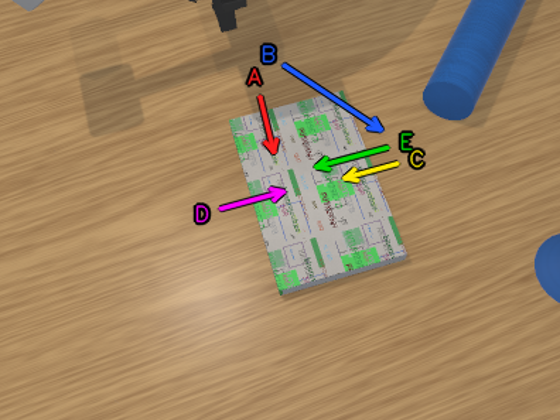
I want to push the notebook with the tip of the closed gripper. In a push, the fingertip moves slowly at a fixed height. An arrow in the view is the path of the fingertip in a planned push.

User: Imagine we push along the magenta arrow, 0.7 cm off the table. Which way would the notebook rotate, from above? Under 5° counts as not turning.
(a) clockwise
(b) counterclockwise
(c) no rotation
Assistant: c
